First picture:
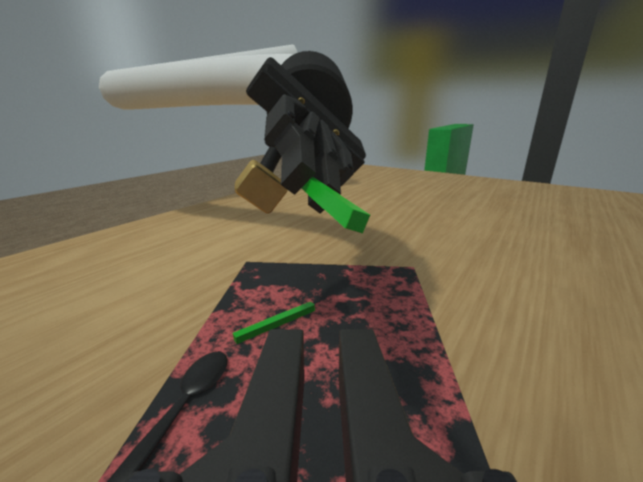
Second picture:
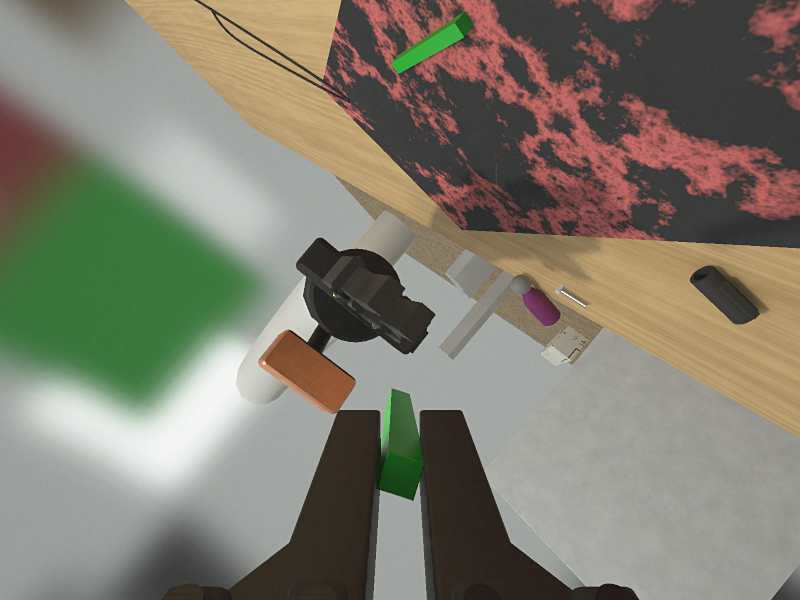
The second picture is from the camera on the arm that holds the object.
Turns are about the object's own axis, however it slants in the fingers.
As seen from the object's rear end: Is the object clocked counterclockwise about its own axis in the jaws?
no
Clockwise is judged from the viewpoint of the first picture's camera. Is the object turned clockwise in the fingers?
no
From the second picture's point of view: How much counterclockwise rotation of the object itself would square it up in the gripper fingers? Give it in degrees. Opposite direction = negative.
17.8
